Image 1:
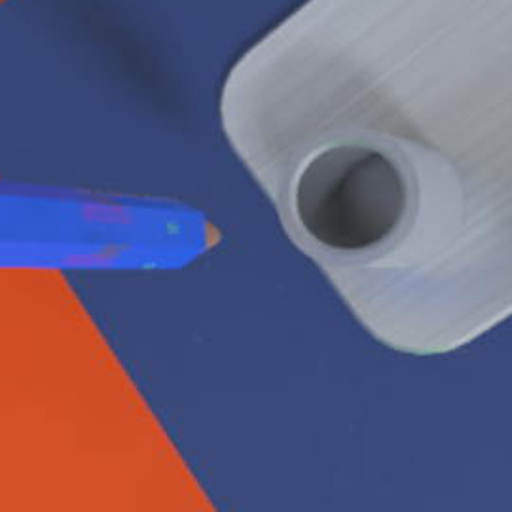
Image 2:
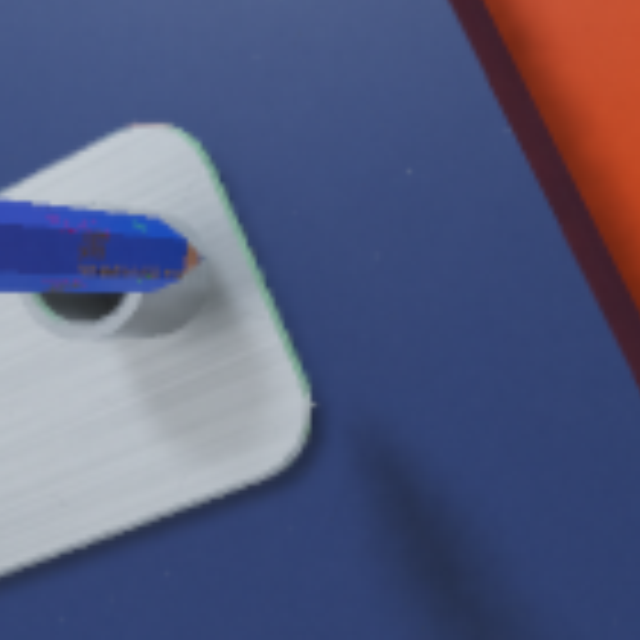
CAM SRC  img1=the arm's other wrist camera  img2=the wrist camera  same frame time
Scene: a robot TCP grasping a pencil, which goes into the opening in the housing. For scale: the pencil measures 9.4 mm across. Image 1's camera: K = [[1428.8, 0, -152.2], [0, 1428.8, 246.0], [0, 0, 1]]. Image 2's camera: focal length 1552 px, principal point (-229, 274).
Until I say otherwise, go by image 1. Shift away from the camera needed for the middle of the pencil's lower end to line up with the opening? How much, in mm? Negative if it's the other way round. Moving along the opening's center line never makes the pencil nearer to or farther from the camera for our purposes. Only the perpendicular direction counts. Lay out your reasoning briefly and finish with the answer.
Image 1: leading end at (220, 236), opening at (346, 196)
Image 2: leading end at (200, 258), opening at (79, 271)
Let g be the gap along the axis, d the offset away from image 1's camera, and s the offset downward in image 1
s ≈ 7.2 mm
In image 1 it looks 16.0 mm out along the axis: 0.28 g + 0.96 d - 0.06 s = 16.0
In image 2 it looks -15.5 mm out along the axis: 0.41 g - 0.88 d - 0.26 s = -15.5
Solving: g = 2.2 mm, d = 16.5 mm
So: -16.5
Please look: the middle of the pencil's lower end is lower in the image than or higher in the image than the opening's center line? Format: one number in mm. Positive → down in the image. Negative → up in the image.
7.2
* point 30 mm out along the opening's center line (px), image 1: (273, 186)
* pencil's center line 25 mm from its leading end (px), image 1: (149, 232)
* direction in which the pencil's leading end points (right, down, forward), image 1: [0.58, 0.01, 0.82]
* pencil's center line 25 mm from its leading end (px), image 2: (125, 253)
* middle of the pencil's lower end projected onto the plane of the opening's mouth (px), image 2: (205, 258)
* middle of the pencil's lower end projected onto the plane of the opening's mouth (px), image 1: (225, 236)
